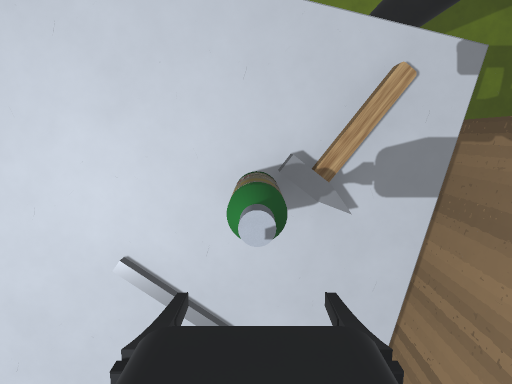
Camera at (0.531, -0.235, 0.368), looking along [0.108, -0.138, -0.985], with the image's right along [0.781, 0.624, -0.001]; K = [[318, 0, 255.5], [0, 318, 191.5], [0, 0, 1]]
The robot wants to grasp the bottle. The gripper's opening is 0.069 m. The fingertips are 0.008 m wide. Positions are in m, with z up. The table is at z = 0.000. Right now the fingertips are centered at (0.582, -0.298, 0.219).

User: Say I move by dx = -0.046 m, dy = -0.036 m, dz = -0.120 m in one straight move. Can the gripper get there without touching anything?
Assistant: No

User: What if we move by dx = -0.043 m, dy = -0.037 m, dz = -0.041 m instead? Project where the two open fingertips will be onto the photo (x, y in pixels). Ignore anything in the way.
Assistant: (113, 269) and (221, 268)
